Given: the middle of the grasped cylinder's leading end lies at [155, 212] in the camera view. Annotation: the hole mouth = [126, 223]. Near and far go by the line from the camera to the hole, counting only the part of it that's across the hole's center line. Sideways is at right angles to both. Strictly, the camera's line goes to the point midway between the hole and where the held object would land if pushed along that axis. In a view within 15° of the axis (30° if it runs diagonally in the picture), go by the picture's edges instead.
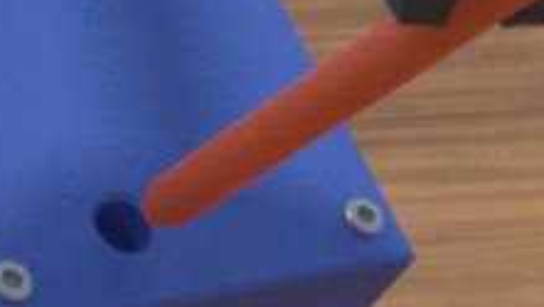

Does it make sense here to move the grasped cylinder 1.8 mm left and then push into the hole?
Not yet. Tilt the grasped cylinder's back end 11° left and 8° away from the camera, pivoting on its tip. Then make that move, and guide it straight in.
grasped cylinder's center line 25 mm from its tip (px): [280, 128]
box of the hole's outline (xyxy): [97, 197, 154, 249]
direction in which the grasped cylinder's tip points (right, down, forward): [-0.46, 0.33, 0.82]
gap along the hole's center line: 4.4 mm
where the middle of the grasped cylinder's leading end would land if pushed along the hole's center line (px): [139, 234]
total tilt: 14°
